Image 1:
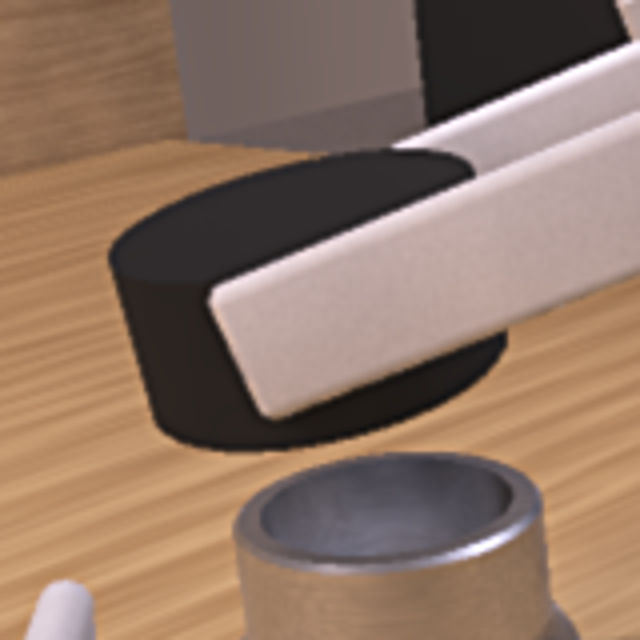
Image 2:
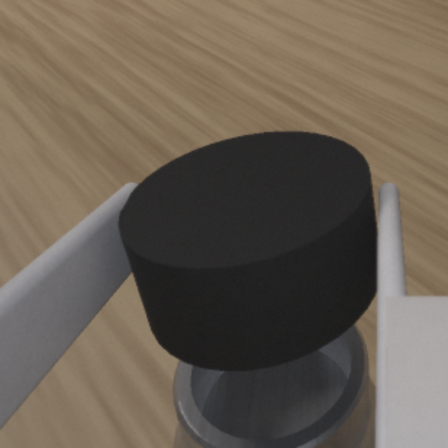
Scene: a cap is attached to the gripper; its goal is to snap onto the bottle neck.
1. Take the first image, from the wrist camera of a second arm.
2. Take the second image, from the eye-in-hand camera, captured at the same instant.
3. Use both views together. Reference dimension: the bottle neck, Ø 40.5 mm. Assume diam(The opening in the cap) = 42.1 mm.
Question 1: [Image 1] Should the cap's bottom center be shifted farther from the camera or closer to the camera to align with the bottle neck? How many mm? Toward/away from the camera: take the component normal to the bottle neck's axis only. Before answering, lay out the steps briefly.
Image 1: bottom at (328, 371), bottle neck at (385, 503)
Image 2: bottom at (268, 279), bottle neck at (272, 362)
Let g be the gap along the axis, d the offset away from image 1's camera, and s the offset to the right in image 1
s ≈ -5.3 mm
In image 1 it looks 17.6 mm out along the axis: 0.93 g + 0.37 d = 17.6
In image 2 it looks 1.3 mm across the axis (right is positive): 0.99 d - 0.13 s = 1.3
Solving: g = 18.7 mm, d = 0.6 mm
Final answer: Closer, 0.6 mm

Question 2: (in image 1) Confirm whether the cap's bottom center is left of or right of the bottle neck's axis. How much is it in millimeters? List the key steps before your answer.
Bottom at (328, 371), bottle neck at (385, 503)
Gap along the axis ≈ 18.6 mm
Pushed straight on, it lands at (344, 506)
Its miss has a component of 40.7 px left
Scale that way ≈ 7.67 px/mm
Offset = 40.7 / 7.67 = 5.3 mm
Final answer: Left, 5.3 mm

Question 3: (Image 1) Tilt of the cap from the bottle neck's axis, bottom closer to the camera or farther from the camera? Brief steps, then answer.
If it were straight, the cap would be seen about 73° from end-on
It's seen about 69° from end-on
Its top leans 73 - 69 = 4° closer to the camera, so its bottom points farther from the camera
Final answer: Farther

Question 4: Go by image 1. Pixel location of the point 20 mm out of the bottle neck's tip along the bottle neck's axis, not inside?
(368, 357)

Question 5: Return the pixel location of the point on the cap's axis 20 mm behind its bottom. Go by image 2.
(250, 195)

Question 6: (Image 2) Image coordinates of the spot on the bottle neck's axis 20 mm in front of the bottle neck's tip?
(263, 294)

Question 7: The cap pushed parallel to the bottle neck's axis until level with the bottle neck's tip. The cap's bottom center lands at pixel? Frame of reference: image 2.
(275, 341)

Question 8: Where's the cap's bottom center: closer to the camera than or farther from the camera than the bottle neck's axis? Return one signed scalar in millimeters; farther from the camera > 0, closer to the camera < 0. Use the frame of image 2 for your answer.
5.2

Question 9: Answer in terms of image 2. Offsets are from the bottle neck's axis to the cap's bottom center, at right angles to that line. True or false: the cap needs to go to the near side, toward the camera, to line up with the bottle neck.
True

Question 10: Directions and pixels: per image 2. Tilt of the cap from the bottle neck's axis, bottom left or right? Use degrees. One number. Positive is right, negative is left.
4

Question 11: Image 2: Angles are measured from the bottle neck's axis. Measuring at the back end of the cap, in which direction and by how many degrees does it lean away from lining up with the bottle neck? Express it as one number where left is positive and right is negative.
+4°
